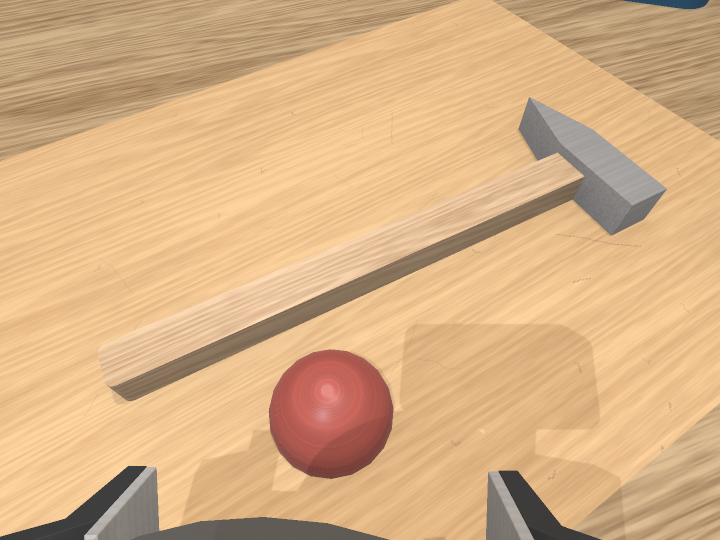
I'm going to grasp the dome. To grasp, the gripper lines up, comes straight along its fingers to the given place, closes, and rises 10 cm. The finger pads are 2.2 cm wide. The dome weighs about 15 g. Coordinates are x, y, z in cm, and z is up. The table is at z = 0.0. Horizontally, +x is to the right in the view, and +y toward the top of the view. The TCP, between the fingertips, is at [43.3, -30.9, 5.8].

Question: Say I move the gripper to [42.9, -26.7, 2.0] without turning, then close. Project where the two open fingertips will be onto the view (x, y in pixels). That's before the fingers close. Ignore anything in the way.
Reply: [220, 389] and [432, 391]

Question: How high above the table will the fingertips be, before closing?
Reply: 2.0 cm

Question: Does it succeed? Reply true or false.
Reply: false

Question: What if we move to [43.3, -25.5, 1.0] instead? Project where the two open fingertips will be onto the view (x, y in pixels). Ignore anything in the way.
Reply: [242, 367] and [436, 369]

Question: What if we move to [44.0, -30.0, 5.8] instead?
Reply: [201, 470] and [513, 474]

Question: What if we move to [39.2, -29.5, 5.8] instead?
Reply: [2, 448] and [303, 452]

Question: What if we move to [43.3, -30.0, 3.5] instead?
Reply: [198, 485] and [462, 489]
